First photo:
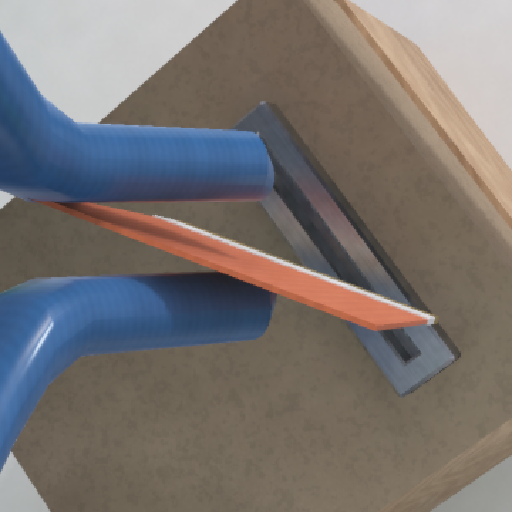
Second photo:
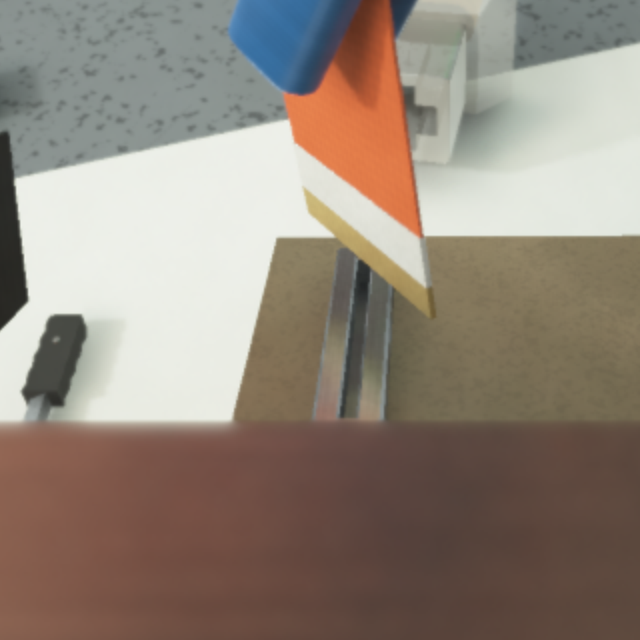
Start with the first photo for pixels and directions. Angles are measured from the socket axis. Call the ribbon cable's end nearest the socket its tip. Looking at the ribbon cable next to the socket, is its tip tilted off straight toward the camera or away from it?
Its tip is tilted off away from the camera.
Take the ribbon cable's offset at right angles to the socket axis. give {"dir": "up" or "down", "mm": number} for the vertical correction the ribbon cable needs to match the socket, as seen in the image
{"dir": "up", "mm": 2}
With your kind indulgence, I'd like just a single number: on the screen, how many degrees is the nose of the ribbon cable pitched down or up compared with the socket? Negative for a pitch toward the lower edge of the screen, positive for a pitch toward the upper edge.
-3°
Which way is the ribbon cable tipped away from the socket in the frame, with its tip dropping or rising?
dropping
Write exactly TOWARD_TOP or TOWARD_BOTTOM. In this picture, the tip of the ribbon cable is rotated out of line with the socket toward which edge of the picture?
TOWARD_BOTTOM
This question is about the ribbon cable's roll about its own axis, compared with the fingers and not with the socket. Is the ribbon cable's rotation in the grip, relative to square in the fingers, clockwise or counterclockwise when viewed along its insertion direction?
Clockwise
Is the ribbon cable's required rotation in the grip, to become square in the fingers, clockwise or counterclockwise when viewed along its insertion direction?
Counterclockwise
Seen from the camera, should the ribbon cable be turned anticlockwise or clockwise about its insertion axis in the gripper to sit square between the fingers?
Anticlockwise
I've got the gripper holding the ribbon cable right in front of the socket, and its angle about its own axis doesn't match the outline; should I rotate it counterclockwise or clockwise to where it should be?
Rotate it 33° clockwise.
